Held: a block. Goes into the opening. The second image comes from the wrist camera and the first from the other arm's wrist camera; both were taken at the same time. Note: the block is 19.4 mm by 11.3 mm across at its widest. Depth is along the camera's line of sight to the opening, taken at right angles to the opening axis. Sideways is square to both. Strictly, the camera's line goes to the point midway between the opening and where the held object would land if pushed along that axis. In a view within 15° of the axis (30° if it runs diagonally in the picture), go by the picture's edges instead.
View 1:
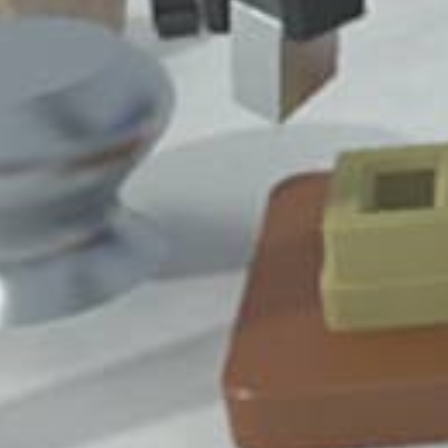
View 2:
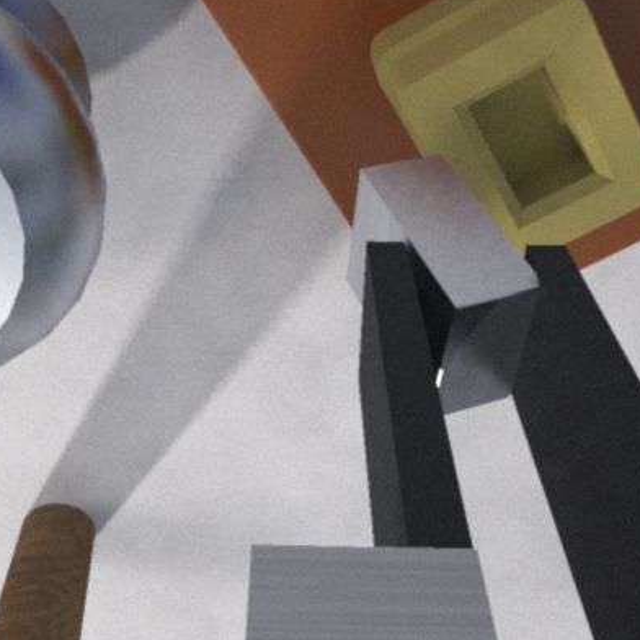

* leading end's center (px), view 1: (285, 89)
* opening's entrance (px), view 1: (403, 183)
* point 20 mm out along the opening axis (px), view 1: (391, 91)
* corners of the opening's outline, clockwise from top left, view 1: (374, 164), (436, 159), (433, 203), (368, 209)
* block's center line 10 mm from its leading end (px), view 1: (286, 50)
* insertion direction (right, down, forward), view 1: [0.05, 0.90, 0.44]
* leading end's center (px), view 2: (390, 218)
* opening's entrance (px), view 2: (536, 145)
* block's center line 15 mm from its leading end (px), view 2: (442, 293)
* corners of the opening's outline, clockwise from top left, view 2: (469, 111), (547, 69), (599, 177), (525, 215)
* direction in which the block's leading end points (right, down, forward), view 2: [-0.35, -0.63, 0.69]
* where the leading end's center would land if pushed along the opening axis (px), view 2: (375, 159)
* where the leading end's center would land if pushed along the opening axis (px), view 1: (298, 169)
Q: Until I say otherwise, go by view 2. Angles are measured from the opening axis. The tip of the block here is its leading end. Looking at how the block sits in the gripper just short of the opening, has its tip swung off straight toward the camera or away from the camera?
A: Its tip has swung 18° toward the camera.
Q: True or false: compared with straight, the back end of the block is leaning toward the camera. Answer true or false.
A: false
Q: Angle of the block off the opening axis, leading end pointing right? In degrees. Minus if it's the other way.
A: -12
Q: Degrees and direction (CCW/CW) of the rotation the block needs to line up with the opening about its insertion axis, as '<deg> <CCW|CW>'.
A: 32 CCW
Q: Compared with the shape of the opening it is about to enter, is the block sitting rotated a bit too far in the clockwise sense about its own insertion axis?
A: Yes
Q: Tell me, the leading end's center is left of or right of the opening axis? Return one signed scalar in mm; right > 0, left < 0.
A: -22.7
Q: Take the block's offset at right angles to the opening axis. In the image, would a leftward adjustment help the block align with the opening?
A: No
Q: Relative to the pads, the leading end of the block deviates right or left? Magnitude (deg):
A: 21° left
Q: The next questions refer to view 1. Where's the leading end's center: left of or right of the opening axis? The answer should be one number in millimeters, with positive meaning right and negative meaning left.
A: -20.2
